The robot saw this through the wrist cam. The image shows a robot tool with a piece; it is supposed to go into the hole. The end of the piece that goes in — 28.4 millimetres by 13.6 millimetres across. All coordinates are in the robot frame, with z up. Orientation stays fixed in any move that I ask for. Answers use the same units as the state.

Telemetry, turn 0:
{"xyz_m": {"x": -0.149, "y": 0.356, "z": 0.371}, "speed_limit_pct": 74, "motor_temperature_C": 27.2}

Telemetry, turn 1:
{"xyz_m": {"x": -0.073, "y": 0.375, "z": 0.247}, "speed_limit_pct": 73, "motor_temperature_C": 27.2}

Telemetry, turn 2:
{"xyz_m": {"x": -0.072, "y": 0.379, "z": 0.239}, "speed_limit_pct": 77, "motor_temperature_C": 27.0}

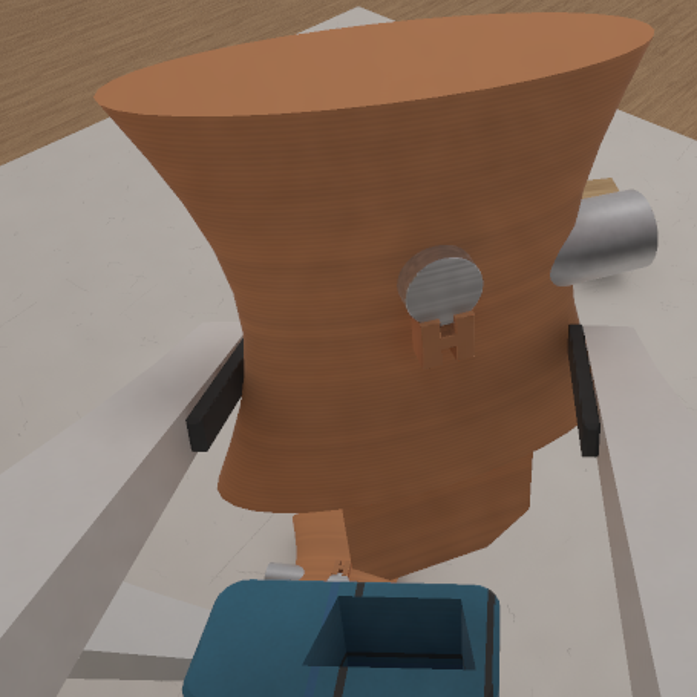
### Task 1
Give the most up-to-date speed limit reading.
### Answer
77%
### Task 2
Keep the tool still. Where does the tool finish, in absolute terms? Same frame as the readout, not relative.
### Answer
{"x": -0.072, "y": 0.379, "z": 0.239}
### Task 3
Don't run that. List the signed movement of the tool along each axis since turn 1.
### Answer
{"x": 0.001, "y": 0.004, "z": -0.008}
